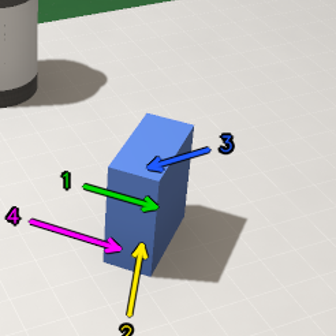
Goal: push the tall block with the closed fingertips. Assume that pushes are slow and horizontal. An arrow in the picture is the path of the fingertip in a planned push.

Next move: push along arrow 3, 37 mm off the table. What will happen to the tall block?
It slides, and turns counterclockwise by about 25° (seen from above).
